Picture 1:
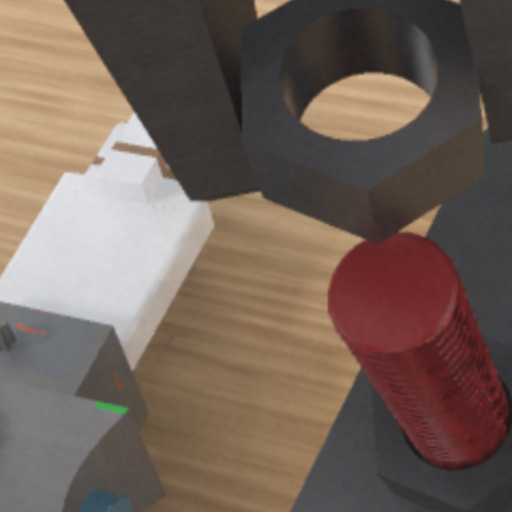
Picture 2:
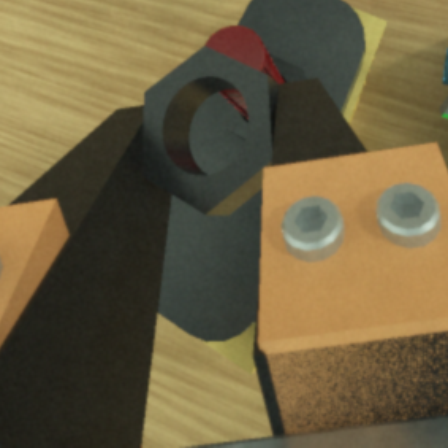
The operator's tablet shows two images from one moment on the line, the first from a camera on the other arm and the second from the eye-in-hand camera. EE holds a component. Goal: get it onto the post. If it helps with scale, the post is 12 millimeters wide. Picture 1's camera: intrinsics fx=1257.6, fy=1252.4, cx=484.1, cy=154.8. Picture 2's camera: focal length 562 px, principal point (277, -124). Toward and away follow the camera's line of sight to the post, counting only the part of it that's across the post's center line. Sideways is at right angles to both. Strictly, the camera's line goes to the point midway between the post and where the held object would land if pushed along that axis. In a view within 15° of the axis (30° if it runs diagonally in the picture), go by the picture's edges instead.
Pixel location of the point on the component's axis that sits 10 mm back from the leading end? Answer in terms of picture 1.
(359, 73)
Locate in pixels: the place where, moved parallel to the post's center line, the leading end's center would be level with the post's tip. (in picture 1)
(381, 160)
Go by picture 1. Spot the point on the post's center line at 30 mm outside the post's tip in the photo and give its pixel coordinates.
(302, 119)
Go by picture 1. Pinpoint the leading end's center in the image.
(370, 134)
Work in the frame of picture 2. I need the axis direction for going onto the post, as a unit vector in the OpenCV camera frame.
[0.13, 0.52, 0.84]
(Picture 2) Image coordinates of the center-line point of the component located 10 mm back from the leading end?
(205, 124)
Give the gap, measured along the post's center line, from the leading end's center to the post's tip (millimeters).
5
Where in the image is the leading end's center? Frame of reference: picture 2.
(227, 132)
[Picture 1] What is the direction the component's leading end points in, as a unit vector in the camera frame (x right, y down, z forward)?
[0.01, 0.49, 0.87]
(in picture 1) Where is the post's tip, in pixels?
(391, 289)
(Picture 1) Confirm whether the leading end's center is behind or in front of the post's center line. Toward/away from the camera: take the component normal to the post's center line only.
behind
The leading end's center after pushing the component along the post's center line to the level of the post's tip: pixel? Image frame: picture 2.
(234, 137)
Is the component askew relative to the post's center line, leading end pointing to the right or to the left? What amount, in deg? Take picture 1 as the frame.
7 deg left
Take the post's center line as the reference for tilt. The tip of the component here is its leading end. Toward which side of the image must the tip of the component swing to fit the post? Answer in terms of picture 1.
Right
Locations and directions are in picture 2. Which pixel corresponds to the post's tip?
(232, 57)
